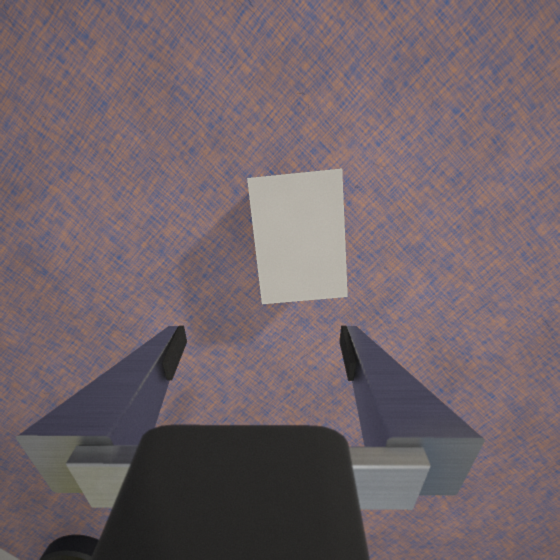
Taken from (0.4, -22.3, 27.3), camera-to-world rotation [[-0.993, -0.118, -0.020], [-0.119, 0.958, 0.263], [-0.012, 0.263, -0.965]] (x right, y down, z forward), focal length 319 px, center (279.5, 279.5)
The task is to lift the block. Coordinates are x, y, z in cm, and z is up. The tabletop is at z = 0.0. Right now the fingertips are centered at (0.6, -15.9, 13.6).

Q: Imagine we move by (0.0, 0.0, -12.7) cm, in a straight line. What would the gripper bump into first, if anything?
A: The block
